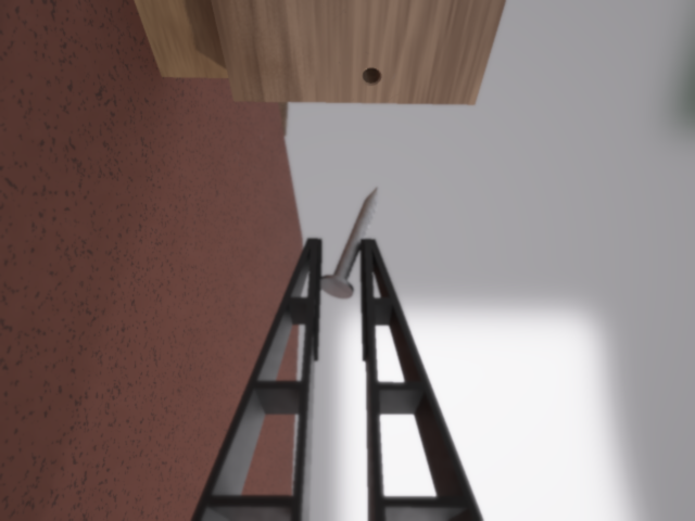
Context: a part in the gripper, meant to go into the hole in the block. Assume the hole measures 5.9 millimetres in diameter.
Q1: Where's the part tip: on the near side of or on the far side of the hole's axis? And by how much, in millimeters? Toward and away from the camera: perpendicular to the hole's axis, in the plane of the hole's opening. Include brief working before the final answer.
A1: Tip at [377, 187], hole at [371, 76]
Gap along the axis ≈ 51.2 mm
Pushed straight in, it lands at [371, 69]
Its miss has a component of 6.8 px to the near side
Scale that way ≈ 2.69 px/mm
Offset = 6.8 / 2.69 = 2.5 mm
So: near side, 2.5 mm
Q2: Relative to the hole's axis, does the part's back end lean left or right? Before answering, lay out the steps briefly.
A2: Tip at [377, 187]
30 mm back along its center line: [340, 278]
If it were straight, that would be at [381, 285]
The difference has a component of 41.2 px left
At about 4.32 px/mm, that's 41.2 / 4.32 = 9.5 mm
Its back end leans asin(9.5 / 30) = 18° that way, so its tip points right
So: left
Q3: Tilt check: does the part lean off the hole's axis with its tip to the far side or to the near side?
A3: far side
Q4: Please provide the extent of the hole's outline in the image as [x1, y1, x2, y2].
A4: [362, 68, 380, 84]
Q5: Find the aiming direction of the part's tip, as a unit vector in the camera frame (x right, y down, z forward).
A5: [0.32, -0.79, 0.53]
